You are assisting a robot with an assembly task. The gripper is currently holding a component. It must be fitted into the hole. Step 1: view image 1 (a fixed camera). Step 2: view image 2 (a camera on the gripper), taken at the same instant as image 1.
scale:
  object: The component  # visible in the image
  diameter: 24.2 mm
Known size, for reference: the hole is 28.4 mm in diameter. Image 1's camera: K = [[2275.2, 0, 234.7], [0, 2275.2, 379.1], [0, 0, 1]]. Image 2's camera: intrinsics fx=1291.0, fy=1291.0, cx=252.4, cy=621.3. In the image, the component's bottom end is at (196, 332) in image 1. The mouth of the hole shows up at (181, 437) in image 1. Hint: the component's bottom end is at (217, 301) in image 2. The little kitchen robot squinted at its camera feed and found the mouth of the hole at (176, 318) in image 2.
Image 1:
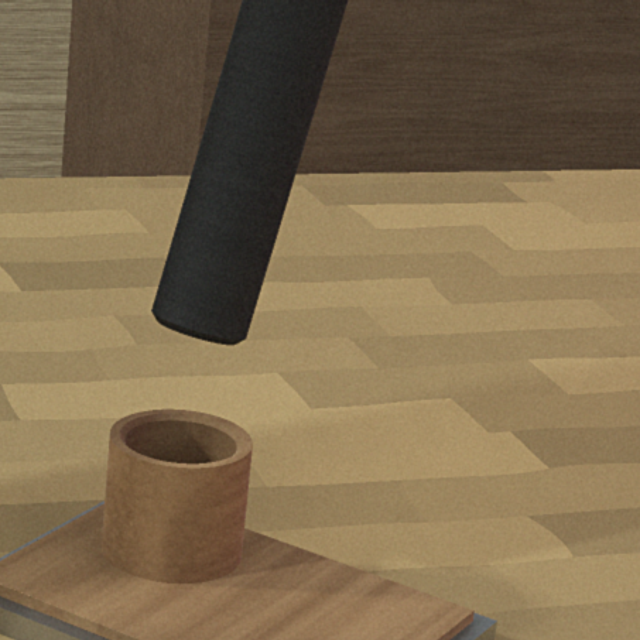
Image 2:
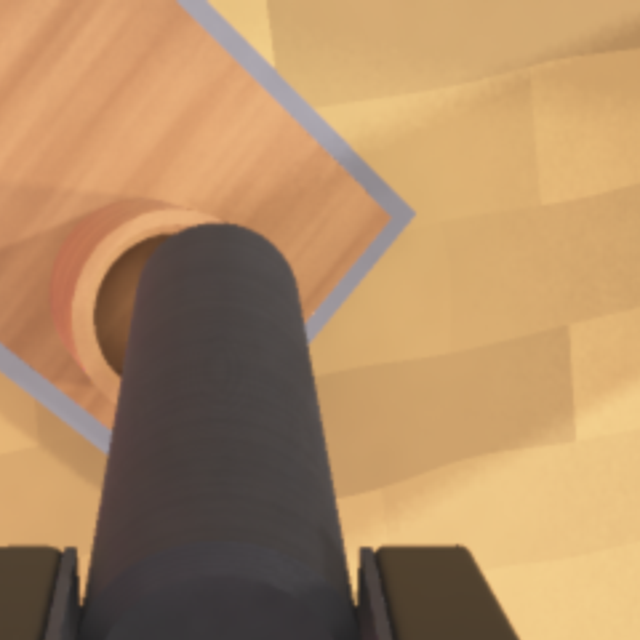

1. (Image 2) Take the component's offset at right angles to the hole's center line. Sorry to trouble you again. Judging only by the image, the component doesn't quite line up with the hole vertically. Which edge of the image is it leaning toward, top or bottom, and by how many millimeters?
Top, 7.0 mm

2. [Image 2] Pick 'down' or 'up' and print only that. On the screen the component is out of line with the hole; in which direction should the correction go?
down

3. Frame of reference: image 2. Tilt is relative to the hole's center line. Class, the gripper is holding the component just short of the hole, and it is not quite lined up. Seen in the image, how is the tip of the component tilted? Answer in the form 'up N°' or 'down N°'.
up 10°

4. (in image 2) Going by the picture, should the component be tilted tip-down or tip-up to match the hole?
tip-down

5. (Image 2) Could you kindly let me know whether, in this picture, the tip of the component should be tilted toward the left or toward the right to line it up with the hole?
The tip should be tilted toward the left.
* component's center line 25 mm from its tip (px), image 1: (225, 234)
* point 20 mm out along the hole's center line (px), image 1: (187, 364)
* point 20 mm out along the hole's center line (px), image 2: (202, 337)
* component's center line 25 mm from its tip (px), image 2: (217, 360)
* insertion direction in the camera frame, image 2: [-0.26, -0.35, 0.90]
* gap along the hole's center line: 31.4 mm
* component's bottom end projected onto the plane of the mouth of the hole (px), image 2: (174, 277)
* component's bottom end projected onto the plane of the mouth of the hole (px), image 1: (186, 449)

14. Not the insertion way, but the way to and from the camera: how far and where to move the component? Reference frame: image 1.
6.9 mm farther from the camera

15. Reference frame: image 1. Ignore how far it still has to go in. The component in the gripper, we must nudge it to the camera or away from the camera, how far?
Away from the camera, 6.9 mm.

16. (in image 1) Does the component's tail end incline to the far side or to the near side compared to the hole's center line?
far side

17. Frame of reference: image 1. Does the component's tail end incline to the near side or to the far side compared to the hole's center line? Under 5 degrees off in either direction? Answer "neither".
far side
